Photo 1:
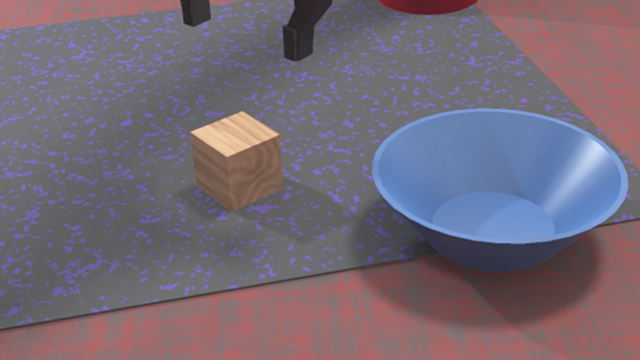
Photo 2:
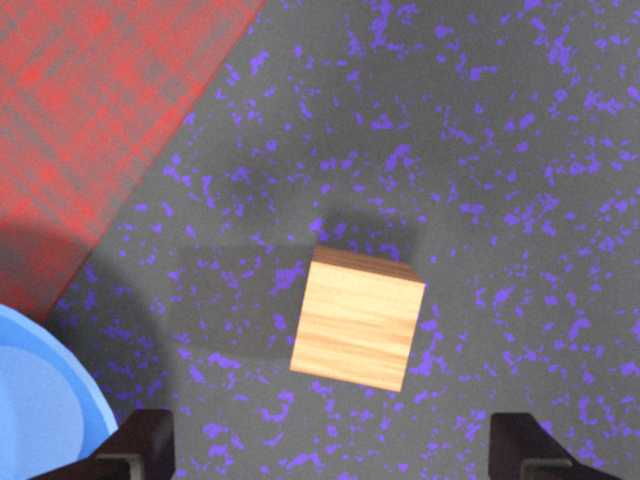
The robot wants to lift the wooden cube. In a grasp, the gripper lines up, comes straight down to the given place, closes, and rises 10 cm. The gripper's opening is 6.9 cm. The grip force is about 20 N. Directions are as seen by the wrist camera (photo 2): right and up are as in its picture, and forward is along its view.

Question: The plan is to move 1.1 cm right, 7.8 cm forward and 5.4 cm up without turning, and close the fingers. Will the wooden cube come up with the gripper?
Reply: No

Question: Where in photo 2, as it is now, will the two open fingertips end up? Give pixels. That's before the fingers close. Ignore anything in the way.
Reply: [263, 214] and [447, 214]

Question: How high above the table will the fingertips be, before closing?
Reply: 1.6 cm
